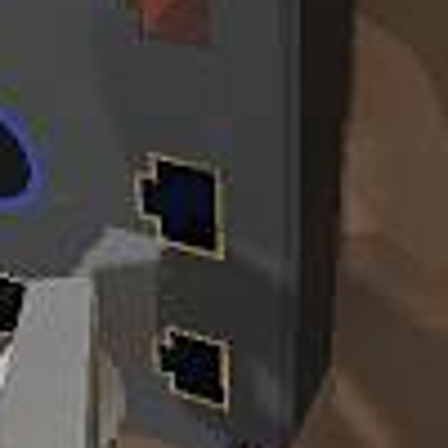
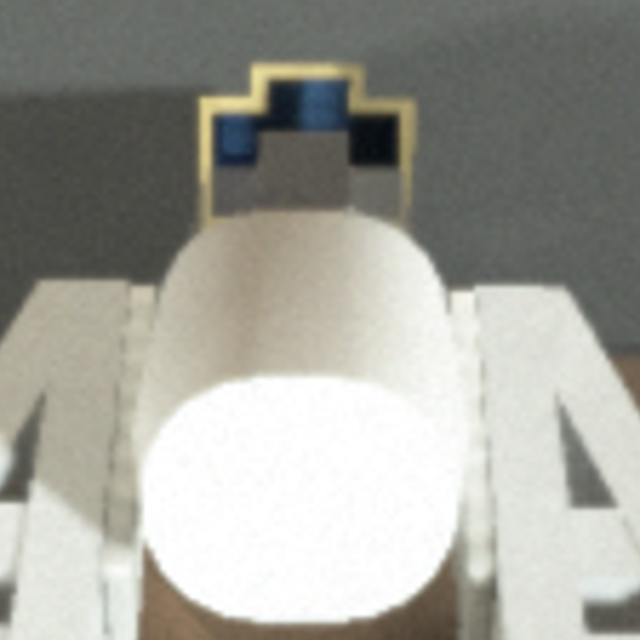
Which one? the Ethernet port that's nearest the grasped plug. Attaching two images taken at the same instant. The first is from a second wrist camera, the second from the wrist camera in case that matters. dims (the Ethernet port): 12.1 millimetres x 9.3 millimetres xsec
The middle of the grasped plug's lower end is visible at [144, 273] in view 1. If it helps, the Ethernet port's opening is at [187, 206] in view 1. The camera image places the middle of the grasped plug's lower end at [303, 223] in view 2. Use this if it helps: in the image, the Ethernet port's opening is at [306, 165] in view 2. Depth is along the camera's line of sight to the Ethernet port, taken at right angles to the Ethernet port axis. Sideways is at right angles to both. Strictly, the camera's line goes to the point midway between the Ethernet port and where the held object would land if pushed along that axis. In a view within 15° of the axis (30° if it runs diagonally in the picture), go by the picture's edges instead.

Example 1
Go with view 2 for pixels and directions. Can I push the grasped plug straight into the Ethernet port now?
Yes. It's lined up and straight, so slide it straight in.
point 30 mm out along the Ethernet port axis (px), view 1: [53, 398]
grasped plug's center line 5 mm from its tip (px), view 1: [122, 304]
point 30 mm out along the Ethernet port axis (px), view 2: [300, 340]
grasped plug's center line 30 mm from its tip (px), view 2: [300, 445]
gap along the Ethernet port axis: 11.3 mm
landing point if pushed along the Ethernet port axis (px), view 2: [305, 168]
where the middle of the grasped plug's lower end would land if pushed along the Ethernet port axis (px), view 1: [188, 207]
